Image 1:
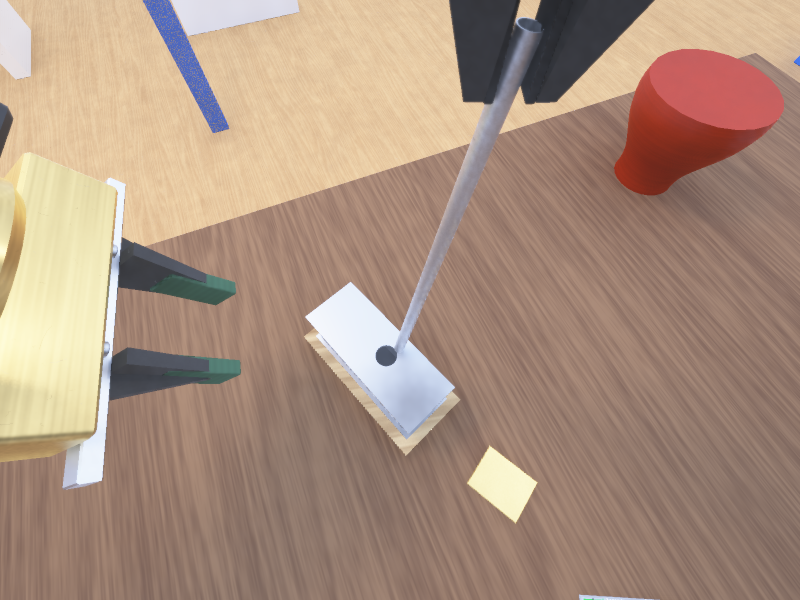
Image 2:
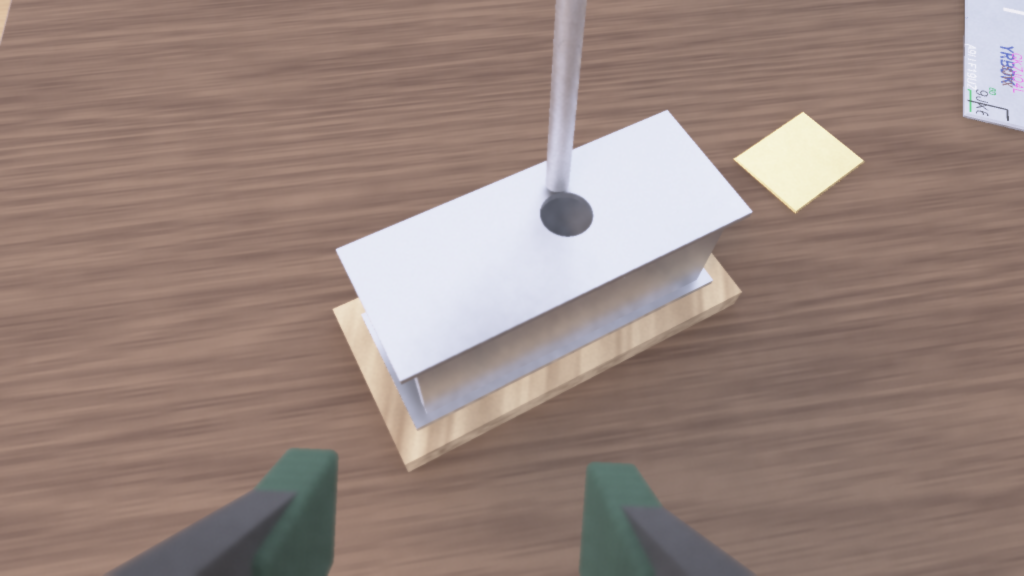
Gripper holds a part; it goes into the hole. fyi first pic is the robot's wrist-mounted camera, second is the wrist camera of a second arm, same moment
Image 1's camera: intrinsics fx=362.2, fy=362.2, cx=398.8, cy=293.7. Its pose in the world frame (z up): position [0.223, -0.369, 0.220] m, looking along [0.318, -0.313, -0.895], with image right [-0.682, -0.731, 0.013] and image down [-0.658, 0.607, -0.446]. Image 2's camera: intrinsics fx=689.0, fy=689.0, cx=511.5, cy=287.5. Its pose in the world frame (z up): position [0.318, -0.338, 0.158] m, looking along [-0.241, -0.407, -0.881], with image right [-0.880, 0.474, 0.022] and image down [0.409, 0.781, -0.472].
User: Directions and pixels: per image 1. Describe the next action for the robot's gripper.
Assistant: Swing the part's top 8° left and 3° toward the camera, pivoting on its bottom. Shift the part 7 mm left and 3 mm toward the camera. Then push it straight in.
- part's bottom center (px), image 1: (399, 348)
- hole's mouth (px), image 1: (386, 355)
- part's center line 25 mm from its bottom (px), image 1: (406, 328)
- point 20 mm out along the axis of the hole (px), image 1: (385, 343)
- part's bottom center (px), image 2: (557, 183)
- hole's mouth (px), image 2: (566, 214)
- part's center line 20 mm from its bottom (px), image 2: (563, 108)
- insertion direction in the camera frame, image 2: [-0.02, 0.47, 0.88]
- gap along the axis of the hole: 1 mm
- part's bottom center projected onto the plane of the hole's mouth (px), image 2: (556, 185)
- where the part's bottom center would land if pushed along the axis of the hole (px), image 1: (398, 349)
